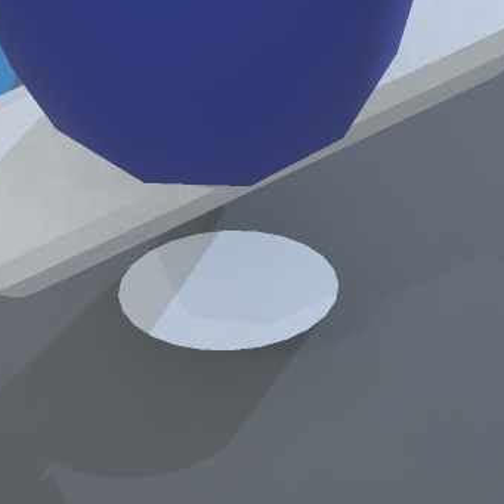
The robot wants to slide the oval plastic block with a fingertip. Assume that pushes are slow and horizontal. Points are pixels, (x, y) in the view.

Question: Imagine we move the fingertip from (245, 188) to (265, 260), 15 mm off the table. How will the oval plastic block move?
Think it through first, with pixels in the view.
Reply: In the view, it goes mostly down.
The center of mass is at (230, 292).
The push's line passes right of the center of mass.
Pushing down, right of the center of mass, turns it clockwise.
Answer: It slides, and turns clockwise by about 20° (seen from above).
